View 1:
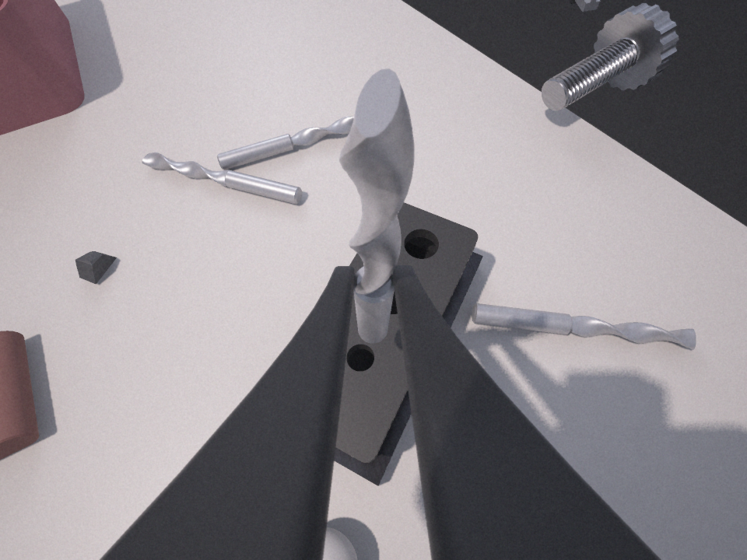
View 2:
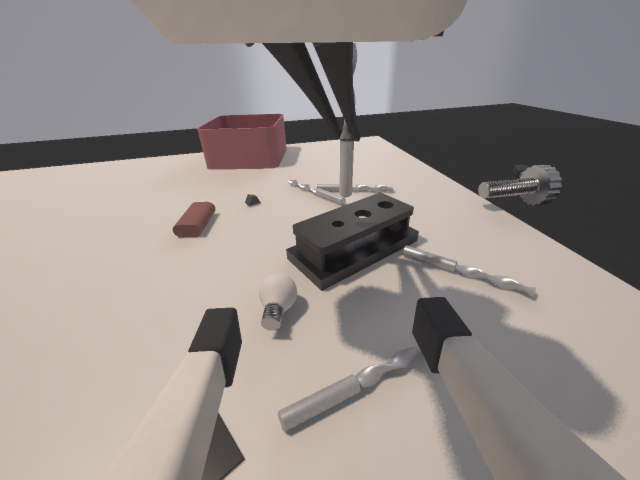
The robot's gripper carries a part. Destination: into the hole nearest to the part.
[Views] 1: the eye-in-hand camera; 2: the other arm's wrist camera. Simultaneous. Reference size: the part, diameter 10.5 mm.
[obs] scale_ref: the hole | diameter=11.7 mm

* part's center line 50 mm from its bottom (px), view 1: [374, 279]
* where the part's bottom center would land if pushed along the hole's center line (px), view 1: [375, 352]
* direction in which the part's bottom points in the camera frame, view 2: [0.03, 0.78, 0.62]
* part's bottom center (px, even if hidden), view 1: [372, 329]
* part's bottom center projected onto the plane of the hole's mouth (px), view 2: [345, 224]
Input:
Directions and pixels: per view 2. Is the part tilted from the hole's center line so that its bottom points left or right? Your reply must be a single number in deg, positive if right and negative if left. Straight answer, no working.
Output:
0
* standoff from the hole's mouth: 2.86 cm
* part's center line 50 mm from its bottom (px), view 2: [347, 135]
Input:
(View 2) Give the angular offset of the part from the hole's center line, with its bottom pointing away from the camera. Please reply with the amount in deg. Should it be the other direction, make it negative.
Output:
6
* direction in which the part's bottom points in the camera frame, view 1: [-0.01, 0.36, 0.93]
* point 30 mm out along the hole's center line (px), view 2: [338, 193]
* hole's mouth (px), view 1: [360, 357]
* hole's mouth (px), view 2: [338, 223]
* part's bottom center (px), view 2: [345, 194]
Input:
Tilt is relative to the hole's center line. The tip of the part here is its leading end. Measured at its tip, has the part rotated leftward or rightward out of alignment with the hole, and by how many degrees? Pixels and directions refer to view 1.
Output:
Leftward, 2°
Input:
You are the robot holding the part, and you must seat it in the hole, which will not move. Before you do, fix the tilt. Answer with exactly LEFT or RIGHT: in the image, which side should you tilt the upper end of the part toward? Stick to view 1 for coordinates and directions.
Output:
LEFT
